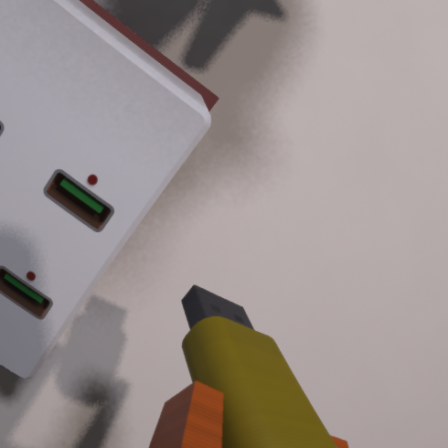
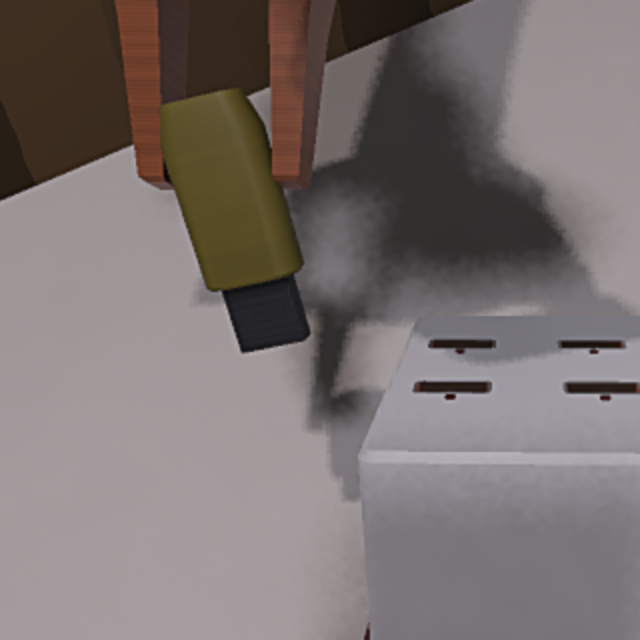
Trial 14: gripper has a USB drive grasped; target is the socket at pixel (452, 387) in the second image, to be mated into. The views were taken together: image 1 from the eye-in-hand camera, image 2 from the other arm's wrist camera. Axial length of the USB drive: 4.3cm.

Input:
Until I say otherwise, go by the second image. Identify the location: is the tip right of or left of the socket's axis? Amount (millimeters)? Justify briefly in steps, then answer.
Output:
Tip at (276, 344), socket at (452, 387)
Gap along the axis ≈ 8.2 mm
Pushed straight in, it lands at (280, 387)
Its miss has a component of 171.3 px left
Scale that way ≈ 5.58 px/mm
Offset = 171.3 / 5.58 = 30.7 mm
So: left, 30.7 mm
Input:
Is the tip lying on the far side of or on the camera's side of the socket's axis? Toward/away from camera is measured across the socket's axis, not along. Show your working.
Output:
The second image: tip at (276, 344), socket at (452, 387)
The first image: tip at (212, 303), socket at (78, 201)
Let g be the gap along the axis, d the offset away from the second image's camera, and s the offset to the right in the second image
s ≈ -30.7 mm
In the second image it looks 8.4 mm out along the axis: 0.94 g + 0.34 d + 0.04 s = 8.4
In the first image it looks 1.7 mm out along the axis: 0.37 g + 0.91 d + 0.2 s = 1.7
Solving: g = 8.4 mm, d = 5.2 mm
So: far side
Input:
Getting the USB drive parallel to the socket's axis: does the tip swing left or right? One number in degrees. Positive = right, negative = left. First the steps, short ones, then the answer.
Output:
Tip at (276, 344)
30 mm back along its center line: (225, 175)
If it were straight, that would be at (260, 171)
The difference has a component of 36.7 px left
At about 6.16 px/mm, that's 36.7 / 6.16 = 6.0 mm
Its rear end leans asin(6.0 / 30) = 12° that way, so its tip points right
So: -12
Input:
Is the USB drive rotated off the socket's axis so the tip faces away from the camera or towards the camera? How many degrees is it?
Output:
towards, 3°
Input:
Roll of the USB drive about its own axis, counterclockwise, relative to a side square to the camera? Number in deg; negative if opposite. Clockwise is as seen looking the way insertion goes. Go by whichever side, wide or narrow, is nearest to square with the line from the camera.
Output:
-20
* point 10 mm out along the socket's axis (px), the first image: (66, 218)
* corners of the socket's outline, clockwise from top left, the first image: (58, 170), (112, 209), (98, 230), (45, 192)
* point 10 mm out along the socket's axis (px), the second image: (451, 333)
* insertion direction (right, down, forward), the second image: [0.01, 0.94, 0.33]
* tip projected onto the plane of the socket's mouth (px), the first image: (209, 284)
